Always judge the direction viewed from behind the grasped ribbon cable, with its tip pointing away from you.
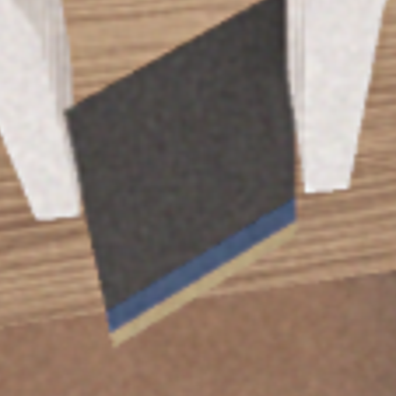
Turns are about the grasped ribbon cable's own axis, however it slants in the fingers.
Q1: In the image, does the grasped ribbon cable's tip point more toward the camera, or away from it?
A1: Away
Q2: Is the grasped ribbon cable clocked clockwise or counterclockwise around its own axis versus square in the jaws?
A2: Counterclockwise
